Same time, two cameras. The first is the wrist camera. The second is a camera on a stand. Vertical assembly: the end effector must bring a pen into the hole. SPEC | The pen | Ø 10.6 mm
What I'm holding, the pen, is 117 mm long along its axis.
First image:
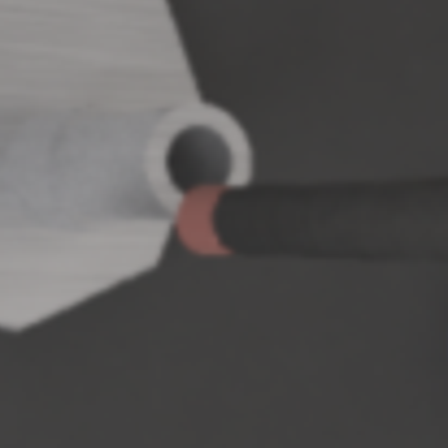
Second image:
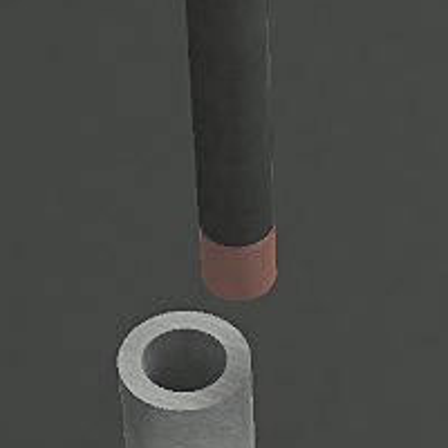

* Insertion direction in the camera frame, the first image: [-0.60, 0.00, 0.80]
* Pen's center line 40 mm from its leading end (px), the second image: [229, 67]

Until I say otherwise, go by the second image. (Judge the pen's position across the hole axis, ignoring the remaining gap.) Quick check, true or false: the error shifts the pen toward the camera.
False

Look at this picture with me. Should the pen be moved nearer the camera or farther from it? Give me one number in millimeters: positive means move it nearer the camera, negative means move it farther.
+6.1 mm
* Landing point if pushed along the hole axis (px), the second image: [241, 326]
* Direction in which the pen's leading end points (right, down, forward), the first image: [-0.60, 0.00, 0.80]
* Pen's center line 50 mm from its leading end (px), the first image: [396, 219]
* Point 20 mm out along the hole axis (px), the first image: [264, 158]
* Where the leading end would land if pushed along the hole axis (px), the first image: [172, 219]
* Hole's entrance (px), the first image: [199, 162]
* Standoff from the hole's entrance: 10.0 mm
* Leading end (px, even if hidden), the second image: [239, 278]
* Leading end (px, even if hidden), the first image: [203, 219]
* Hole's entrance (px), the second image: [184, 360]
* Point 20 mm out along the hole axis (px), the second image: [177, 263]
